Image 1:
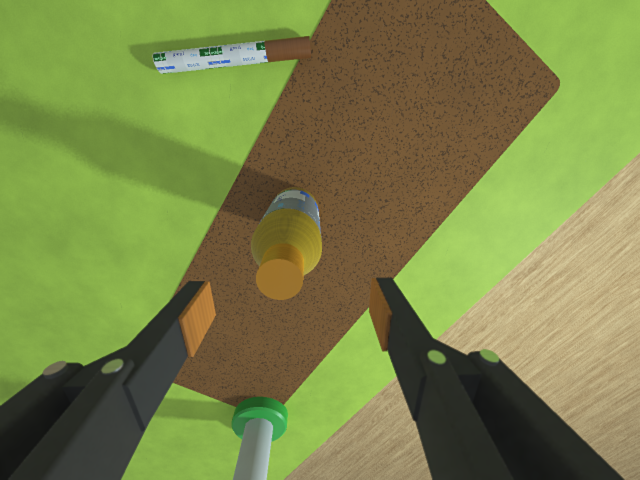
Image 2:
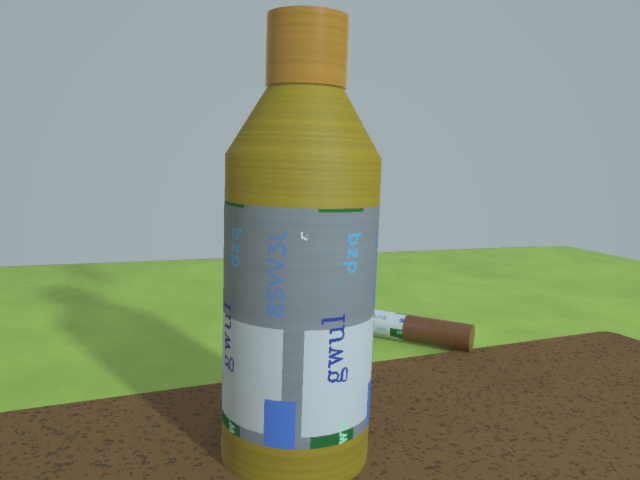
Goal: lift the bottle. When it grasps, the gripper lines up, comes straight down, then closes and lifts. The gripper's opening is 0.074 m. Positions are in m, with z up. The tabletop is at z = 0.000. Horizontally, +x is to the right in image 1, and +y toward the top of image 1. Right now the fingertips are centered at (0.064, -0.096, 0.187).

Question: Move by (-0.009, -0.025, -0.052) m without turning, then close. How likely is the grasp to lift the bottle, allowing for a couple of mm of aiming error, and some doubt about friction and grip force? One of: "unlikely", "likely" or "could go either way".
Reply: could go either way

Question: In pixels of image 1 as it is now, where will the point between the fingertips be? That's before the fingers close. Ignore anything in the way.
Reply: (286, 283)
